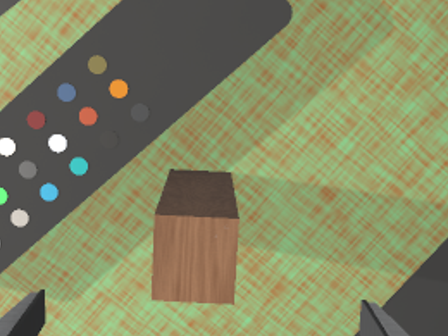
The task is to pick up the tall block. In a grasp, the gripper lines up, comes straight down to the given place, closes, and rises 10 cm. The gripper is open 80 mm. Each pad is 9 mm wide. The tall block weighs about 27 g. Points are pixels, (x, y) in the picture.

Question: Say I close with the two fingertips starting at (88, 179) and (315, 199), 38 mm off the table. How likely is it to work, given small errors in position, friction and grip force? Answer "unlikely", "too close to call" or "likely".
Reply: too close to call
